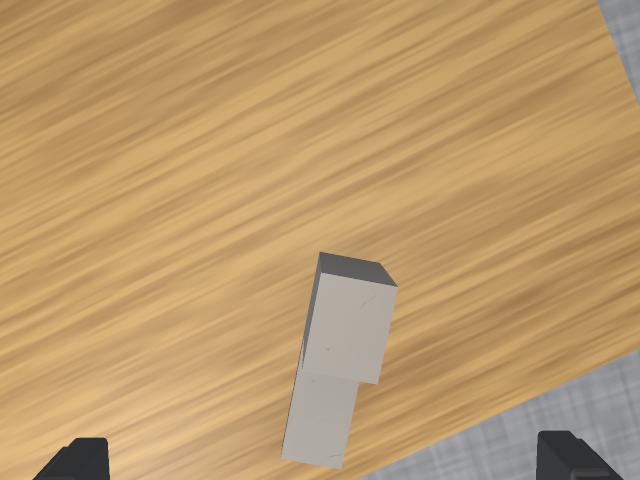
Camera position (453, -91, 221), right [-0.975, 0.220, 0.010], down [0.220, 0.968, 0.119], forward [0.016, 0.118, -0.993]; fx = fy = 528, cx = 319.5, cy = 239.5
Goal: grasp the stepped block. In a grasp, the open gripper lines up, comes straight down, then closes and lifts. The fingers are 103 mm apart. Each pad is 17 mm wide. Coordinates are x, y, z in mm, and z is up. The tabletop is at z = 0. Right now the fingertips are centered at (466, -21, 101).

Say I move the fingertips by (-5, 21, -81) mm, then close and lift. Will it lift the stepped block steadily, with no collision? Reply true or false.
false

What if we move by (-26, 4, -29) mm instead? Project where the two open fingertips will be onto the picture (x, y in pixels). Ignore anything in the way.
(236, 413) and (582, 408)

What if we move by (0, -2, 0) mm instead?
(108, 466) and (533, 459)
